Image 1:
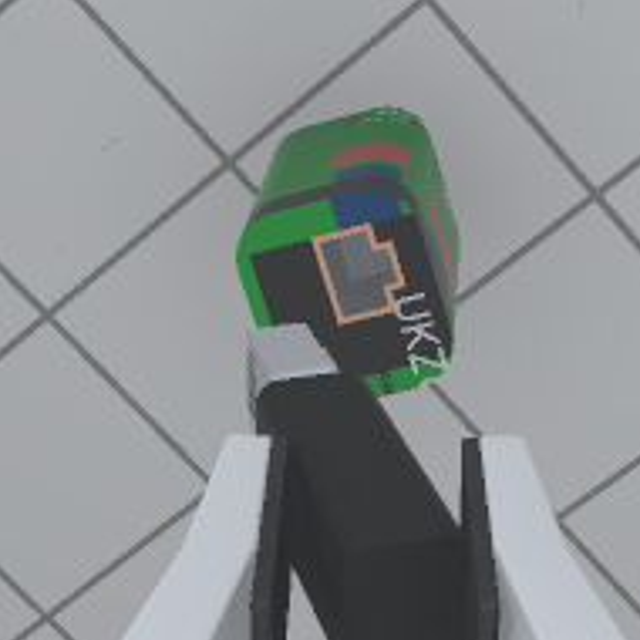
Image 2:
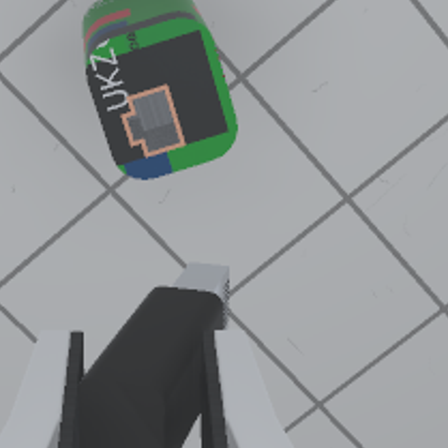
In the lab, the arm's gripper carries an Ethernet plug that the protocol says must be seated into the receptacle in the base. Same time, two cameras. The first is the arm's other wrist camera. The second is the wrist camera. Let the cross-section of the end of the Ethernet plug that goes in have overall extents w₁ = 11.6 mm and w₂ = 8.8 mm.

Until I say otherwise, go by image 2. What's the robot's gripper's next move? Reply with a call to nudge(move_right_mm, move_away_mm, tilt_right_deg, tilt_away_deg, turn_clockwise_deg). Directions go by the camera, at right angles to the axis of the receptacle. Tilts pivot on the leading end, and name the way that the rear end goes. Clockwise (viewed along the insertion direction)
nudge(-1.0, -12.3, 19, 9, -17)
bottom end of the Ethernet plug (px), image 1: [276, 372]
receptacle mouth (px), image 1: [354, 274]
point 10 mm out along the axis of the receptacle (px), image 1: [349, 300]
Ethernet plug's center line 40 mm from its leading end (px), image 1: [382, 565]
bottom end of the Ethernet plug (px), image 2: [209, 296]
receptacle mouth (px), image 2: [156, 121]
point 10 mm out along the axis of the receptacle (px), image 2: [160, 135]
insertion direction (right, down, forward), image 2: [-0.06, -0.37, 0.93]
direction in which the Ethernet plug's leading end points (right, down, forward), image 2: [0.30, -0.31, 0.90]
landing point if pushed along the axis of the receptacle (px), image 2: [175, 173]
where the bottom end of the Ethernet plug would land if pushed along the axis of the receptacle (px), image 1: [326, 197]
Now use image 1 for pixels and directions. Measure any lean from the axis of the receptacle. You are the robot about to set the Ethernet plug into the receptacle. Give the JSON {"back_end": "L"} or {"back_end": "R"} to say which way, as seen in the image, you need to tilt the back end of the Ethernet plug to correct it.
{"back_end": "L"}
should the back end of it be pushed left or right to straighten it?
left
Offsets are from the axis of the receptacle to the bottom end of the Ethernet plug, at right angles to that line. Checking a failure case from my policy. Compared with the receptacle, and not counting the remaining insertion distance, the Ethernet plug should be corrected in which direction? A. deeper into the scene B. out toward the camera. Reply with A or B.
A
